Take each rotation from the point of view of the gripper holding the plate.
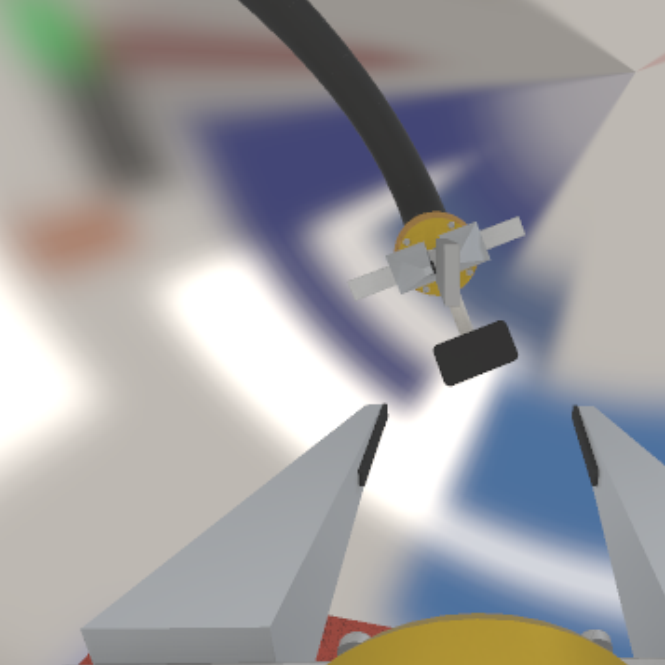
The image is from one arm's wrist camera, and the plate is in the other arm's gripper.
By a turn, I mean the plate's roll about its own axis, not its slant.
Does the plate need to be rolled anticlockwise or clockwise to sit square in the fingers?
Clockwise

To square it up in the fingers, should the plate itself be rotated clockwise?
Yes
